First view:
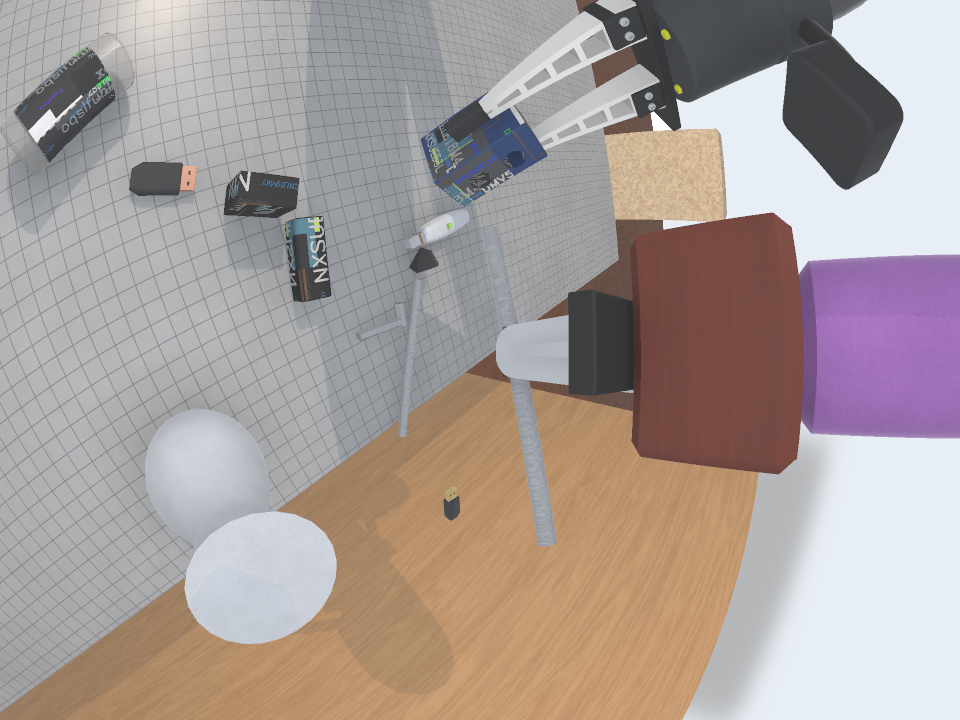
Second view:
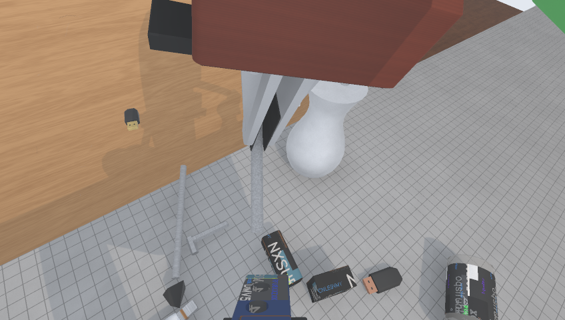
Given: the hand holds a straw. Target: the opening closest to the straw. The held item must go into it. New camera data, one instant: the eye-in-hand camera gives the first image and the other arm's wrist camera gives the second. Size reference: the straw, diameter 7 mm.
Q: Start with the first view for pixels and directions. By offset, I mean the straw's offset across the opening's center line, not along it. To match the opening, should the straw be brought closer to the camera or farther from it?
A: Closer
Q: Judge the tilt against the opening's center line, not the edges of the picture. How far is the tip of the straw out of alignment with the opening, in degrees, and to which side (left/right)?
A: 7 degrees, right
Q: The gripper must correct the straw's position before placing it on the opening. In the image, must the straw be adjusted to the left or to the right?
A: To the right
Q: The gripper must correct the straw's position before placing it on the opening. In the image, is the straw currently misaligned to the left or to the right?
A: To the left
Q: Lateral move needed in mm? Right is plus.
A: 4.6 mm
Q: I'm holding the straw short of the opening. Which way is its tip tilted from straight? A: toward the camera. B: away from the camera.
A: A
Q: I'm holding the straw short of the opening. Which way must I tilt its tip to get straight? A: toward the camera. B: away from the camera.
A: B
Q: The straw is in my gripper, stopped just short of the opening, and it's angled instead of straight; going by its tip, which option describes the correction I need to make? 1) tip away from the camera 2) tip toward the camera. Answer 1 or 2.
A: 1
